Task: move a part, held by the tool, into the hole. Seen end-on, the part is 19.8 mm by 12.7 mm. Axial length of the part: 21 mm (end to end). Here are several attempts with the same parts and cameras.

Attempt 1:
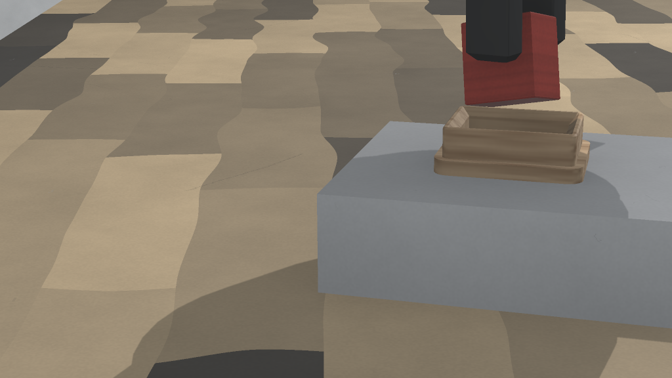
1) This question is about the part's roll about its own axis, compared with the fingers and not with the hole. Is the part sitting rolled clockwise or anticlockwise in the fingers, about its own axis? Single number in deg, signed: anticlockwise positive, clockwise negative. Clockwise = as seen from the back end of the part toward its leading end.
2
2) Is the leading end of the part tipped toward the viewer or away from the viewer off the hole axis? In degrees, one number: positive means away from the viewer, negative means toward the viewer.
-17
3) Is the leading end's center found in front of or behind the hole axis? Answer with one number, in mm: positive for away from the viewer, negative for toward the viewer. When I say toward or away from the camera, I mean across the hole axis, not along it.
-3.0
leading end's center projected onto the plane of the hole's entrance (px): [511, 122]
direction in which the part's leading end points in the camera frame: [0.05, 1.00, -0.02]

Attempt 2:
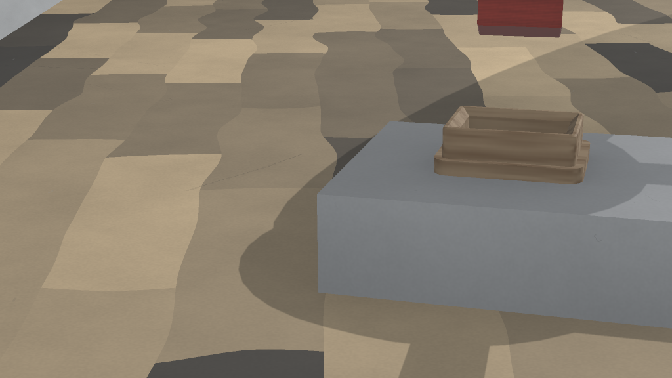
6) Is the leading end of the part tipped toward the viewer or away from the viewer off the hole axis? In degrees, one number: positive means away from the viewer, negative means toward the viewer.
-20
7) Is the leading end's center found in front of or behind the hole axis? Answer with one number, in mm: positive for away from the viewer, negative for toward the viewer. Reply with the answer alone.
-6.4
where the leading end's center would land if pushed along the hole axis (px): [515, 125]
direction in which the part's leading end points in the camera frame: [-0.06, 1.00, -0.05]

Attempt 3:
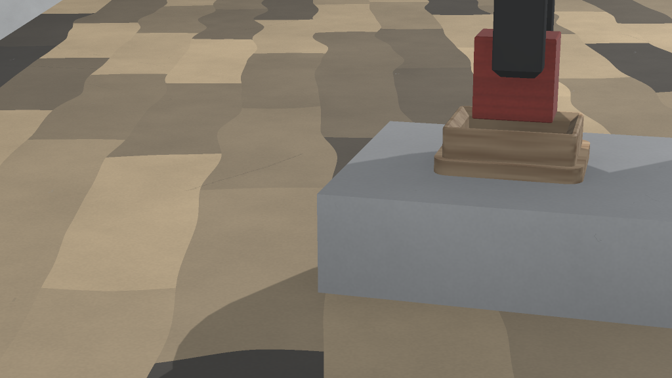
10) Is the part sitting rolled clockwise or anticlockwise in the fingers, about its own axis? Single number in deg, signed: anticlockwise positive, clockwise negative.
0
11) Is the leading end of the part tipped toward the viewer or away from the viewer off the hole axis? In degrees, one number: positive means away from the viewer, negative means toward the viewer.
0
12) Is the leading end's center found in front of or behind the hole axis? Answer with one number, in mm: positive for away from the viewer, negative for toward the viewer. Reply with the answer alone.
0.0
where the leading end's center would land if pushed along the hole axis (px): [514, 119]
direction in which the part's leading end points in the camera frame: [0.01, 0.96, 0.29]

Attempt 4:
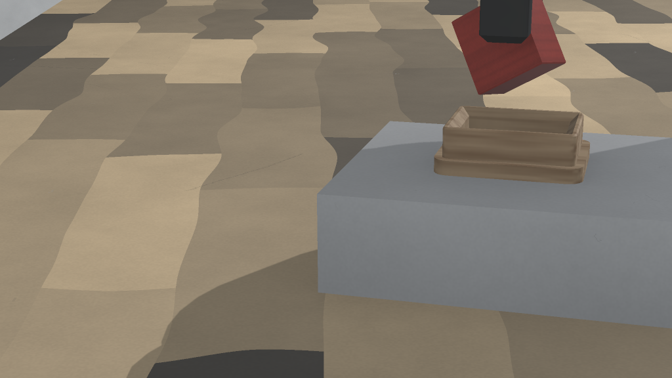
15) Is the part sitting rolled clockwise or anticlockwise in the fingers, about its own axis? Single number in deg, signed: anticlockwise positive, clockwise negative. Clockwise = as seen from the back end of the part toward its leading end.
-16
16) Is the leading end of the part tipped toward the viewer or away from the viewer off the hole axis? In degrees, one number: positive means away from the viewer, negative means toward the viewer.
-23
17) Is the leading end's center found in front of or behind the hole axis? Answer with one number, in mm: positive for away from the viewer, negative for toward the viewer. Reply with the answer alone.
5.3
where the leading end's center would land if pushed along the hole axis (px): [520, 115]
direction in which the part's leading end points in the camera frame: [0.32, 0.93, -0.15]

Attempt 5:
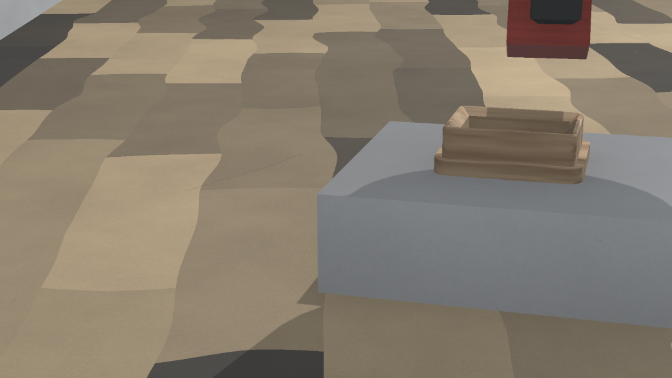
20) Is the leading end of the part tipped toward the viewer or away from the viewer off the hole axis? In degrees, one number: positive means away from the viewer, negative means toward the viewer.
-25
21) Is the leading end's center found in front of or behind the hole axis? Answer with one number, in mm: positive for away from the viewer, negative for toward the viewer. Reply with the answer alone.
-1.1
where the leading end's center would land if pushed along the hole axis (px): [543, 121]
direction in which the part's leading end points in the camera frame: [-0.07, 0.99, -0.14]
